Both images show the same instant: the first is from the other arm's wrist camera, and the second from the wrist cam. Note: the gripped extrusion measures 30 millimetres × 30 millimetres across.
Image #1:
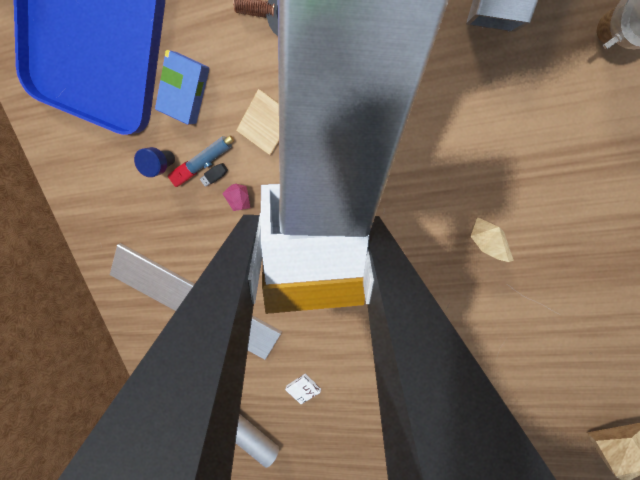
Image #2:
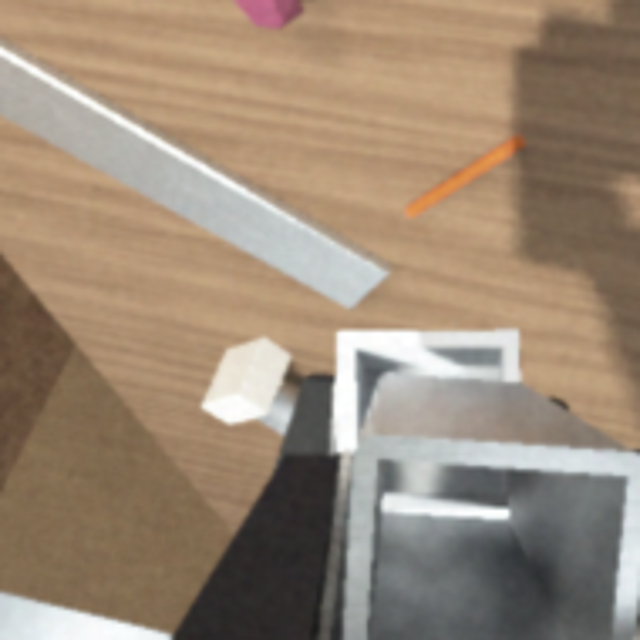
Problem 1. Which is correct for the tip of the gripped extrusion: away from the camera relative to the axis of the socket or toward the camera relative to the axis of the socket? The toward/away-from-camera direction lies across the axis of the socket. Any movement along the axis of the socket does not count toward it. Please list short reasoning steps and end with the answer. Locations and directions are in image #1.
Tip at (323, 202), socket at (310, 207)
Gap along the axis ≈ 7.2 mm
Pushed straight in, it lands at (323, 218)
Its miss has a component of 11.2 px toward the camera
Scale that way ≈ 1.52 px/mm
Offset = 11.2 / 1.52 = 7.4 mm
Answer: toward

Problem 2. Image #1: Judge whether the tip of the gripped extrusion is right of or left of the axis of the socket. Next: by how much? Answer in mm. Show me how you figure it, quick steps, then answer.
Tip at (323, 202), socket at (310, 207)
Gap along the axis ≈ 7.2 mm
Pushed straight in, it lands at (323, 218)
Its miss has a component of 13.1 px right
Scale that way ≈ 2.66 px/mm
Offset = 13.1 / 2.66 = 4.9 mm
Answer: right, 4.9 mm

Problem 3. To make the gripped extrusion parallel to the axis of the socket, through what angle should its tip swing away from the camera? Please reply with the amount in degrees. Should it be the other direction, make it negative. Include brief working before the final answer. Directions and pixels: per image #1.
If it were straight, the gripped extrusion would be seen about 57° from end-on
It's seen about 43° from end-on
Its back end leans 57 - 43 = 14° toward the camera, so its tip points away from the camera
Answer: -14

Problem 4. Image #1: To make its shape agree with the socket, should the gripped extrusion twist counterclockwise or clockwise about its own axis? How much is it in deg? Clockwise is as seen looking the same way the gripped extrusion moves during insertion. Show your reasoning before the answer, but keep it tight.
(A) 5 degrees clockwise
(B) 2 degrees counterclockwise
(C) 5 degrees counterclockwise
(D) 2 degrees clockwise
Across its tip, its midline runs from (281, 200) to (365, 203)
Matched to the socket, that would run from (281, 203) to (364, 201)
So it's rolled about 5° clockwise
Answer: C

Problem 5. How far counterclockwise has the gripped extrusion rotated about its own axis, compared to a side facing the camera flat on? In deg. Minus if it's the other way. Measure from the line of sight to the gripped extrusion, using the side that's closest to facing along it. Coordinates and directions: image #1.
8

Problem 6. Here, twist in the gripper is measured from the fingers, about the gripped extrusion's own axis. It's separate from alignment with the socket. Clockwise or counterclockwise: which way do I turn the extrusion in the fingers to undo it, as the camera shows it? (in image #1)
counterclockwise

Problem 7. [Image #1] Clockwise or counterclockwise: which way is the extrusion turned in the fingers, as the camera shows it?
clockwise
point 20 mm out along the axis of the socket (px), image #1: (310, 159)
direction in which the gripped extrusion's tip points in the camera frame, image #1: [-0.09, 0.58, 0.81]
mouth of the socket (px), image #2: (430, 419)
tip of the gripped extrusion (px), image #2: (449, 452)
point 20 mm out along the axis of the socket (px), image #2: (427, 401)
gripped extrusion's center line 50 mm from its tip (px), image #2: (462, 490)
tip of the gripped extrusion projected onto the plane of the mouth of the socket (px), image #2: (450, 457)
